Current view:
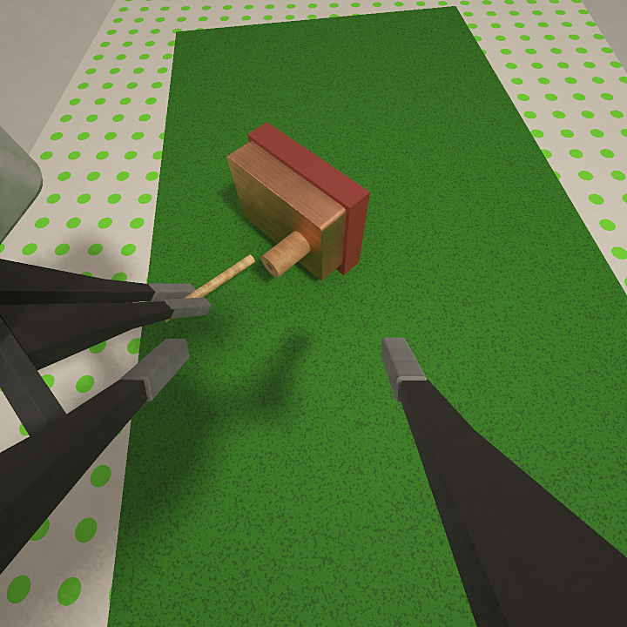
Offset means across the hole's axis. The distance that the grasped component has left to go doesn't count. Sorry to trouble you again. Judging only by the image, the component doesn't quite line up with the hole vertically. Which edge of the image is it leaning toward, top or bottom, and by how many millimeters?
Top, 11.1 mm

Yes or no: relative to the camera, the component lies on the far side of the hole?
Yes

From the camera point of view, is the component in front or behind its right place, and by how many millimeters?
Behind, 13.0 mm

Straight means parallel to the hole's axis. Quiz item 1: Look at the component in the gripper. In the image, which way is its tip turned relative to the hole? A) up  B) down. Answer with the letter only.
B

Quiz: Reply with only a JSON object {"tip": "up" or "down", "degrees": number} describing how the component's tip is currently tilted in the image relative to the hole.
{"tip": "down", "degrees": 4}

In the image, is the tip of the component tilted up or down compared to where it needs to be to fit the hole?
down
